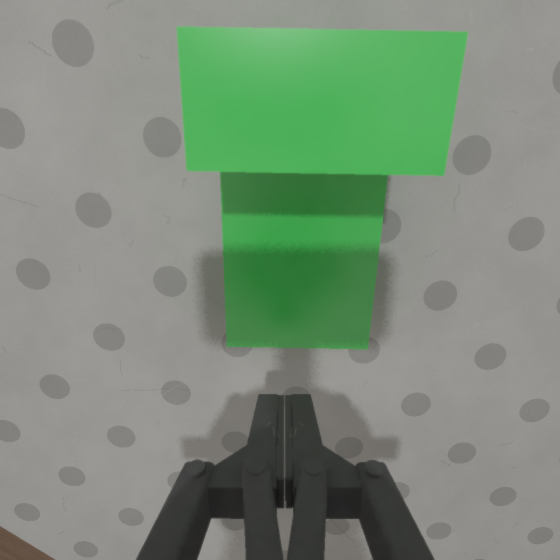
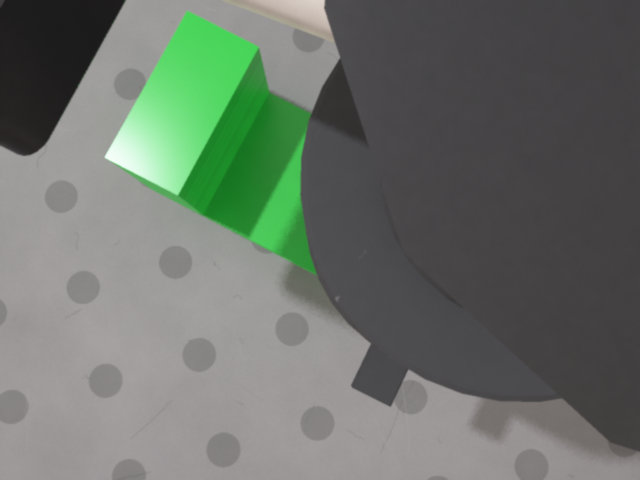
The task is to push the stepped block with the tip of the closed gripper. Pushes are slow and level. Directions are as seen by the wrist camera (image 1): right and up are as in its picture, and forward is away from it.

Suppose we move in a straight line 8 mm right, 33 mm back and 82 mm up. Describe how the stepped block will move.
It slides along with almost no turn.
